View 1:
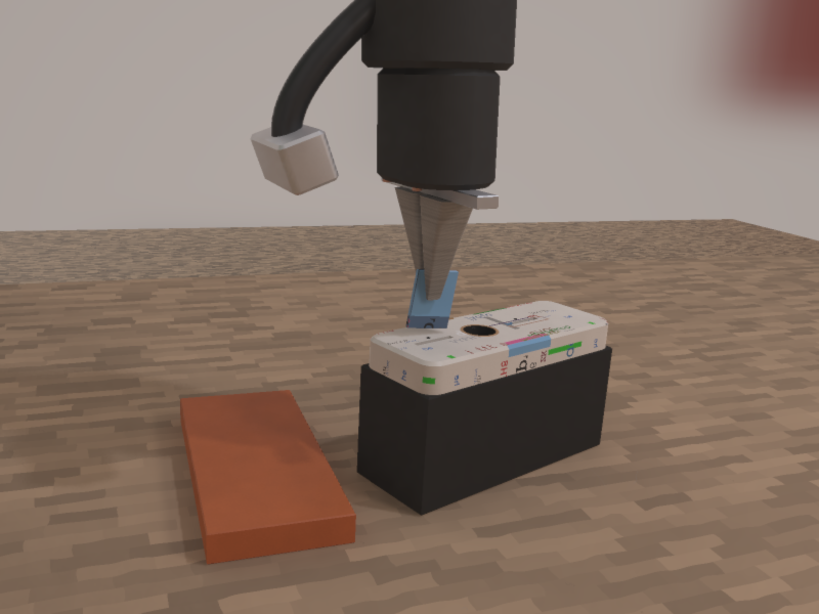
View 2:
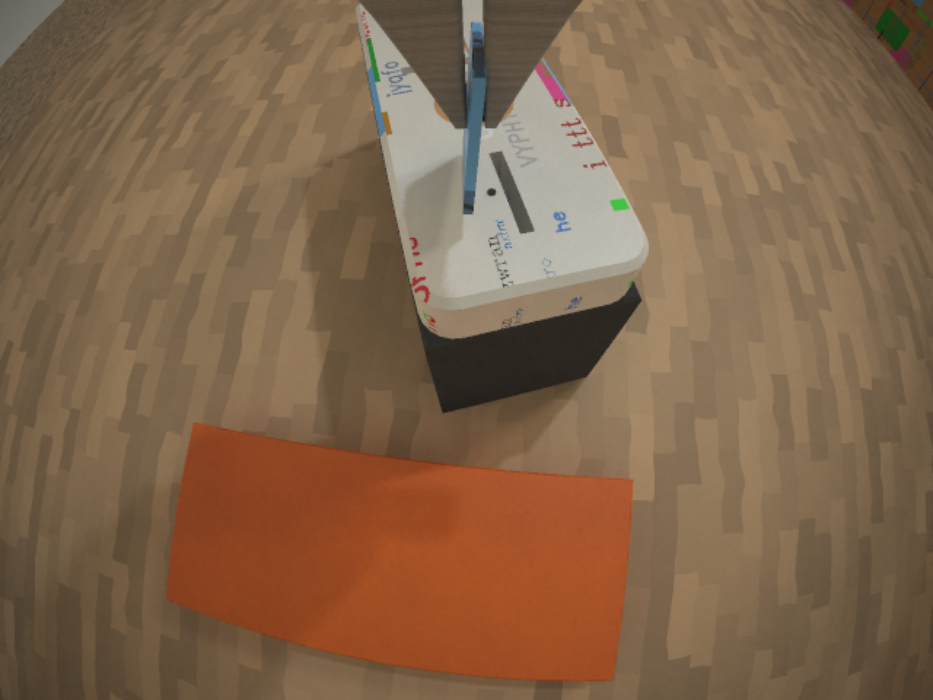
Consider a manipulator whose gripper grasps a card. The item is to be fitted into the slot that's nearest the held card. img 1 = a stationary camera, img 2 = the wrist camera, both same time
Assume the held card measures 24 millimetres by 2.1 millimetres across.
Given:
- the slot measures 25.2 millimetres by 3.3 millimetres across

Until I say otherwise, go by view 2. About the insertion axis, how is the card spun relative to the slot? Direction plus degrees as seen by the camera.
CW 14°
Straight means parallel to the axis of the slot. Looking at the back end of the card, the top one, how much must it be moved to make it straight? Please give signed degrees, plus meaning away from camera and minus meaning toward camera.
-6°
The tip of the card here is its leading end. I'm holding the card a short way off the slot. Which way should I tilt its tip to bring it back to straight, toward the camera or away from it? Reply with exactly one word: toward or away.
away
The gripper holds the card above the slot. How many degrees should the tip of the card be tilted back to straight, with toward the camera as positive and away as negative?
-6°
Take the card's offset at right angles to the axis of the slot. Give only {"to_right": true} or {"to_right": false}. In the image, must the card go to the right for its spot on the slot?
{"to_right": true}
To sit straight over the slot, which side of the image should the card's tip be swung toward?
Right
